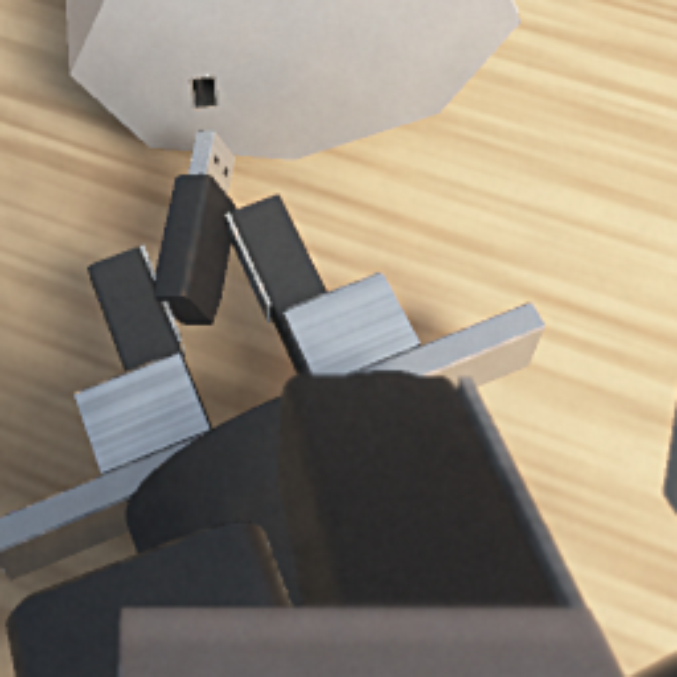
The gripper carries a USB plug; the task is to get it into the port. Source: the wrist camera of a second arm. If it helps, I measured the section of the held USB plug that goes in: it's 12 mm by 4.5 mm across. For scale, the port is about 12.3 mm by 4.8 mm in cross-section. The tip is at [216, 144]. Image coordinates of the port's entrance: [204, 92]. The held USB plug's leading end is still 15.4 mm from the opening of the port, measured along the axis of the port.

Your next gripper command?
Tilt the USB plug's rear end 16° right, pivoting on its tip. Turn it 21° clockwise, as seen from its rear end. Move the USB plug 1.2 mm left and 2.2 mm away from the camera. Then slide it straight in.
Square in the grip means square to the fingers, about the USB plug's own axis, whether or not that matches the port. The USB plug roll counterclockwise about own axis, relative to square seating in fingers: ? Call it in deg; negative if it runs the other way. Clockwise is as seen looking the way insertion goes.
22
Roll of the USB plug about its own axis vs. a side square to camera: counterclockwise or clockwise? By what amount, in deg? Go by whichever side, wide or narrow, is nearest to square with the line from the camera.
counterclockwise, 29°
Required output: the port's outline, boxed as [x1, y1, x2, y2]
[192, 77, 215, 107]
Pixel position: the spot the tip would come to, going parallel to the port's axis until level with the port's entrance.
[208, 86]
